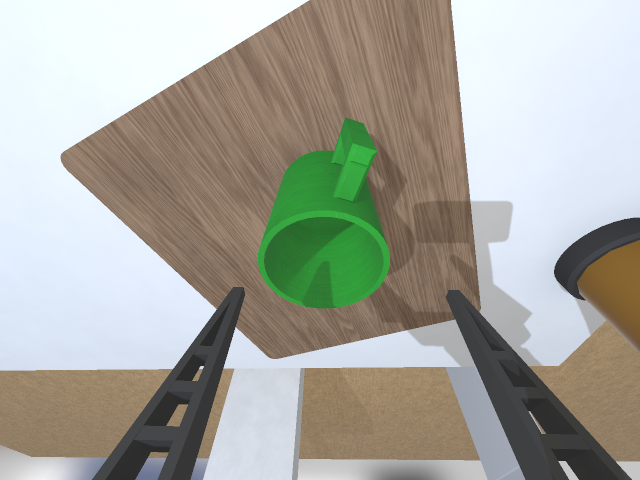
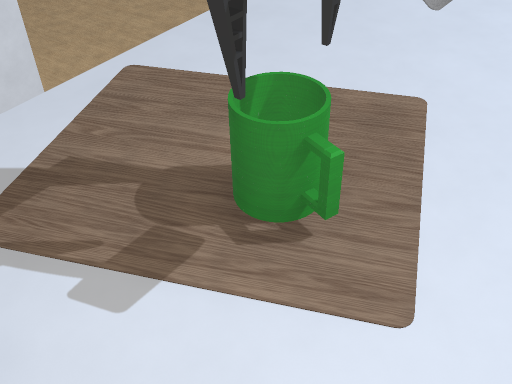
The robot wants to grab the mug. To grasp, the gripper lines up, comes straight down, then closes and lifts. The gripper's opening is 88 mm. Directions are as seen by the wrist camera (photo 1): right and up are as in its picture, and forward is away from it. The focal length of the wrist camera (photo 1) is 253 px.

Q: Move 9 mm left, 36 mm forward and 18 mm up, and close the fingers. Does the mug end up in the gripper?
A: Yes

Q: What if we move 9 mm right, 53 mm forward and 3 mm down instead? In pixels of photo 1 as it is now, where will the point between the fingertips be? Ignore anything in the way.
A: [350, 280]
